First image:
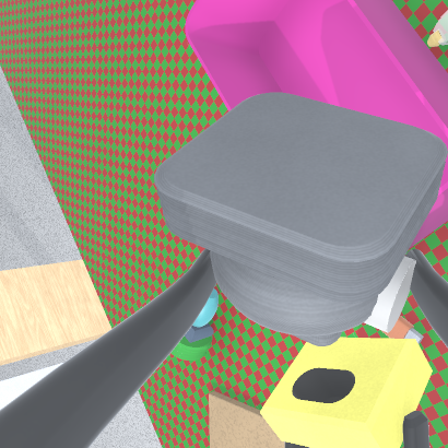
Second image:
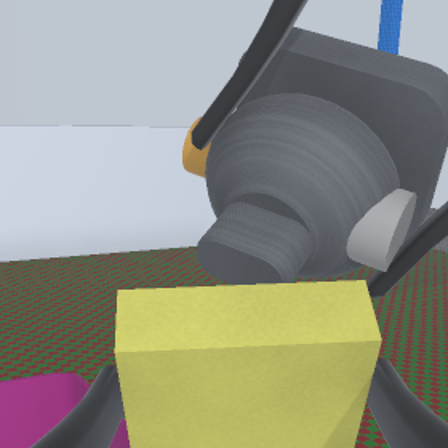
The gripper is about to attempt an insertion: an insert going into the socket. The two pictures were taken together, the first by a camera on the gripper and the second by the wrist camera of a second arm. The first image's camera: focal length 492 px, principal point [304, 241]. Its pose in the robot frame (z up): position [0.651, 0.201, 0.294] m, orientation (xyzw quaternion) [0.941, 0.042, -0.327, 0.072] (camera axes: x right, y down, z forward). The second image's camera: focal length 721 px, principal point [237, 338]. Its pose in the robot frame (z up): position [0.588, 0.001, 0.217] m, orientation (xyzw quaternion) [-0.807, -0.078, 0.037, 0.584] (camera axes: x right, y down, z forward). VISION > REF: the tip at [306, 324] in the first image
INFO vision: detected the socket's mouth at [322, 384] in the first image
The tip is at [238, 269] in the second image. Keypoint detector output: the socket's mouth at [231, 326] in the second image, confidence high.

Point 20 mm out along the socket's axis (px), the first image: [292, 339]
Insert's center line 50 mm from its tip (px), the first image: [305, 193]
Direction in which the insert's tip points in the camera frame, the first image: [0.01, 0.72, 0.70]
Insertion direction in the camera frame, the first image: [0.47, 0.80, 0.38]
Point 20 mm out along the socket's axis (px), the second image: [225, 255]
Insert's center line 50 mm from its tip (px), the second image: [331, 149]
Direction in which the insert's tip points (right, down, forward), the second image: [-0.48, 0.67, -0.57]
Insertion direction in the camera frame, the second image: [0.08, 0.75, -0.66]
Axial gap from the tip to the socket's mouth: 21 mm
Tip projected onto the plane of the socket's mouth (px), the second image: [247, 342]
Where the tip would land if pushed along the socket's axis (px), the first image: [337, 372]
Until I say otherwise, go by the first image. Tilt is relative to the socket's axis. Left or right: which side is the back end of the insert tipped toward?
Right
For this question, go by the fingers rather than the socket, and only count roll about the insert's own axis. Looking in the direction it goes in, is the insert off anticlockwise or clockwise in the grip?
clockwise
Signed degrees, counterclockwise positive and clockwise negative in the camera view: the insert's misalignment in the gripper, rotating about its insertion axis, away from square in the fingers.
-28°
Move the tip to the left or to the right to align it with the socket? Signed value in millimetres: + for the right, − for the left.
-6
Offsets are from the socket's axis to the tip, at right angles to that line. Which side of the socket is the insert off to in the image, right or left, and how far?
Right, 6 mm
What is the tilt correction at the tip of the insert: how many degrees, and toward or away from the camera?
28° toward the camera
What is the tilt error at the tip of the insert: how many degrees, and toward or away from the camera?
28° away from the camera
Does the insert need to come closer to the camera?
Yes.
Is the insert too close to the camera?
No.
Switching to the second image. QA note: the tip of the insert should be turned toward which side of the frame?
Right
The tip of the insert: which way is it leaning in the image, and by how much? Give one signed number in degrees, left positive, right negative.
33°
